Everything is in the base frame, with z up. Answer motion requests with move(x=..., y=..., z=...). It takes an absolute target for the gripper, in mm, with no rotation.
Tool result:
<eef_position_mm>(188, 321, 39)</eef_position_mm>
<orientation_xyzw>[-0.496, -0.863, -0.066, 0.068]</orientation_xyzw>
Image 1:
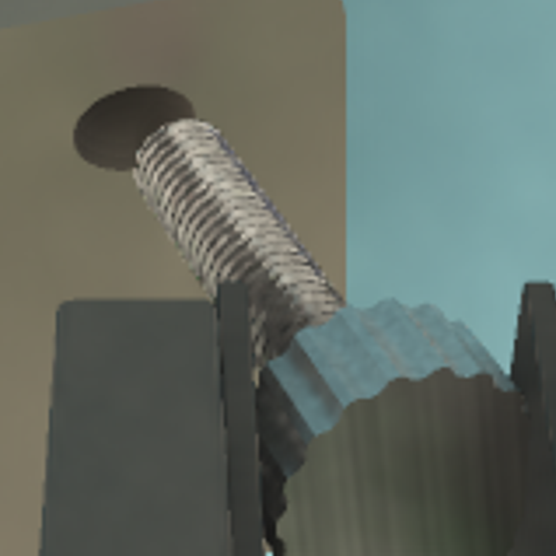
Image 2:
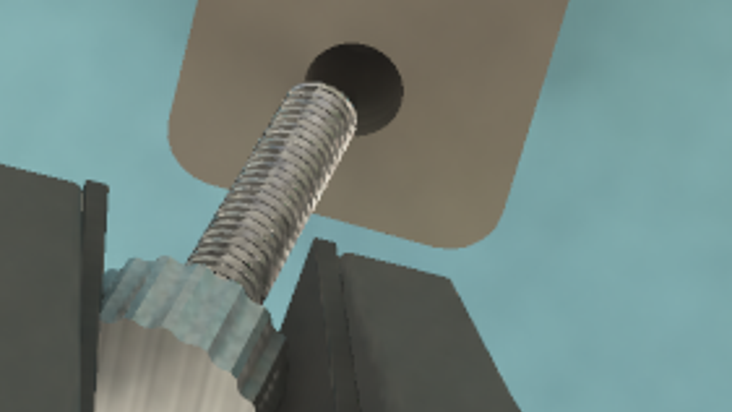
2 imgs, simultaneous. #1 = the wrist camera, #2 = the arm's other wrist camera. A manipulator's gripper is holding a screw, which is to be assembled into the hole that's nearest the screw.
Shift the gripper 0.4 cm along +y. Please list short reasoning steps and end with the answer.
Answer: Now at (188, 321, 39)
Move by (0, 4, 0)
x: 188 + 0 = 188
y: 321 + 4 = 325
z: 39 + 0 = 39
Answer: move(x=188, y=325, z=39)
